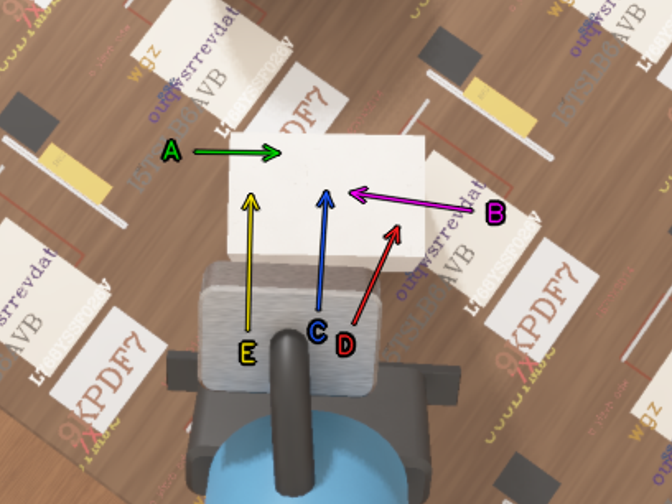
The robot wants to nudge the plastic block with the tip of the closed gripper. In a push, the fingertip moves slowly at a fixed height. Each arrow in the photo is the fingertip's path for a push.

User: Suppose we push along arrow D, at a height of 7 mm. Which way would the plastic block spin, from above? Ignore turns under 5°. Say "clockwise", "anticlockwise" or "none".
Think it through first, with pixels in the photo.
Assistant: The push goes from (354, 323) to (397, 227).
In the photo, it goes mostly up.
The center of mass is at (325, 205). Projected to the push's height, it's at (324, 213).
The push's line passes right of the center of mass.
Pushing up, right of the center of mass, turns it counterclockwise.
Answer: anticlockwise
